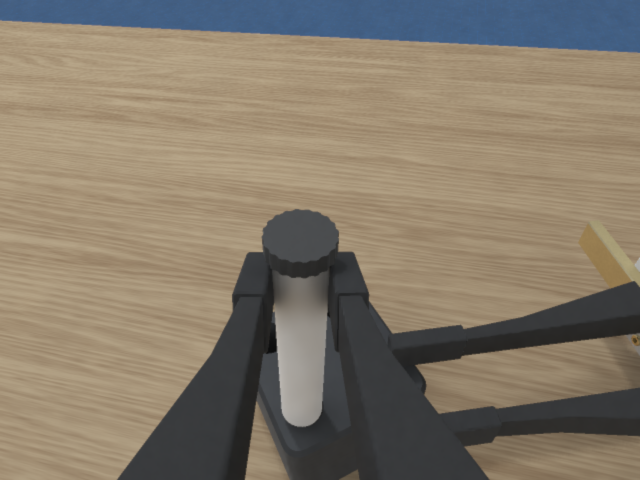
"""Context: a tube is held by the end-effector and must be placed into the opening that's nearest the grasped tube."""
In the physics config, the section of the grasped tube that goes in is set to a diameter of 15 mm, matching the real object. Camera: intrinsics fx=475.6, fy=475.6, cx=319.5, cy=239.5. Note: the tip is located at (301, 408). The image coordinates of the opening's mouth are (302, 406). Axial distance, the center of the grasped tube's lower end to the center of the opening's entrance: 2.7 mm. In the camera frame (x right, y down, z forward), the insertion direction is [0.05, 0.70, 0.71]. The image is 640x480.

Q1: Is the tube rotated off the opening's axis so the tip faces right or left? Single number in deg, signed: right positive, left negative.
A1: -4
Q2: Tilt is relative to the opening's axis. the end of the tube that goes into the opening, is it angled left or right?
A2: left
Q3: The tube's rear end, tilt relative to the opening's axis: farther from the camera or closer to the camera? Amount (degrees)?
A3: 0 degrees
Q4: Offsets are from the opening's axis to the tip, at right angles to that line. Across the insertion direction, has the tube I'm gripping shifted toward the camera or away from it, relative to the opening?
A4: It has shifted toward the camera.
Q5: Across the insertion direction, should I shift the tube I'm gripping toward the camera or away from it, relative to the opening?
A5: I should shift it away from the camera.
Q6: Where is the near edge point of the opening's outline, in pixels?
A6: (306, 426)
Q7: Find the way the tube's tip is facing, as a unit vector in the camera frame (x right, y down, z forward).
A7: [-0.02, 0.71, 0.70]
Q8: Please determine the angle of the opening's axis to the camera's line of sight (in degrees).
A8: 26 degrees
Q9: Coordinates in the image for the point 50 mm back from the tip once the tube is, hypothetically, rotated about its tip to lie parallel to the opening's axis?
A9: (289, 333)
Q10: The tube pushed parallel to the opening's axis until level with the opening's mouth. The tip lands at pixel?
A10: (302, 411)
